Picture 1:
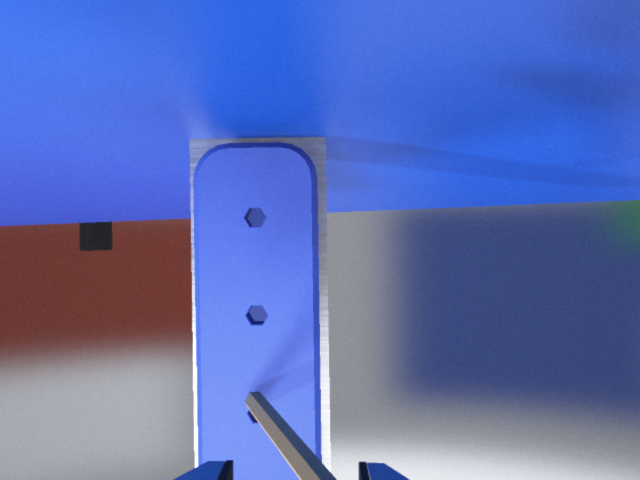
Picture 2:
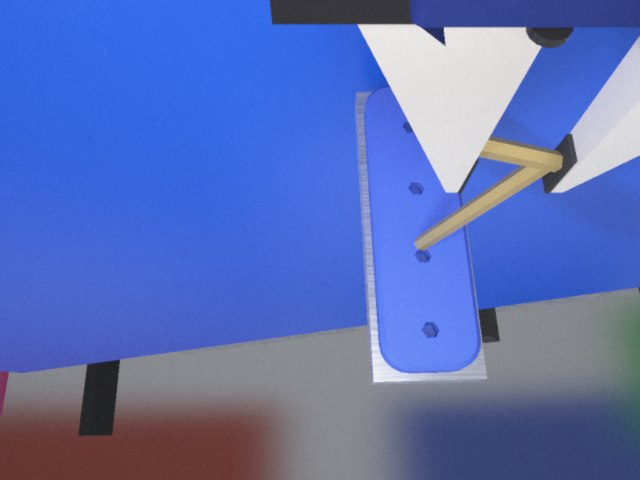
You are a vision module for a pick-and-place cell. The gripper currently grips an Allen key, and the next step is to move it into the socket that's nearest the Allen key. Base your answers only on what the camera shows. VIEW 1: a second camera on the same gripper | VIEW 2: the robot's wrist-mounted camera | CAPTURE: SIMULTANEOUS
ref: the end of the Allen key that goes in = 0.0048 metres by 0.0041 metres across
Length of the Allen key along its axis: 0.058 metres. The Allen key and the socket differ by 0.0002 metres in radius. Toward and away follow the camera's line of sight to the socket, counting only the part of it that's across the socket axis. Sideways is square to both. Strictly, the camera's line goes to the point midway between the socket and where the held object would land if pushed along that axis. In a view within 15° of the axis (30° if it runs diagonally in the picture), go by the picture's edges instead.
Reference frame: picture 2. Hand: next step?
Swing the Allen key's tail end 17° left and 11° closer to the camera, pivoting on its leading end. Move the Allen key 2.5 mm right and 2.4 mm closer to the camera. Then guide it straight in.
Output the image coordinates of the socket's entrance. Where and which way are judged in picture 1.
x=258, y=413
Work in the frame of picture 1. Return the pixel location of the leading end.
x=254, y=400
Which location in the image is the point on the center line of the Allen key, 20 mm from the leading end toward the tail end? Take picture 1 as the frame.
x=276, y=428
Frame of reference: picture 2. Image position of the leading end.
x=420, y=244
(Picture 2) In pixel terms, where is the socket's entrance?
x=423, y=255
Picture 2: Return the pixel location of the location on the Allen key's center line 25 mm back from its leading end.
x=466, y=213
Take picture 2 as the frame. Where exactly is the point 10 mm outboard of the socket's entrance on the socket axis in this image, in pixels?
x=429, y=244
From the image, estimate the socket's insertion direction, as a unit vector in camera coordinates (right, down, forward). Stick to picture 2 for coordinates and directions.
[0.00, 0.35, 0.94]
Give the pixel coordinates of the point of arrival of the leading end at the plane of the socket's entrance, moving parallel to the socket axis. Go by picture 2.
x=419, y=245
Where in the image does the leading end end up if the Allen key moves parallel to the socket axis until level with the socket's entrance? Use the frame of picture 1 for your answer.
x=254, y=399
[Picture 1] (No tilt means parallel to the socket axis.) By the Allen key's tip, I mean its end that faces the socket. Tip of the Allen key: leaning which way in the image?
Left
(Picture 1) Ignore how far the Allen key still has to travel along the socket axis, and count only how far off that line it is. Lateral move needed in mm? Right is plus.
2.1 mm
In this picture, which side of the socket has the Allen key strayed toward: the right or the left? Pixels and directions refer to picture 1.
It has strayed toward the left.
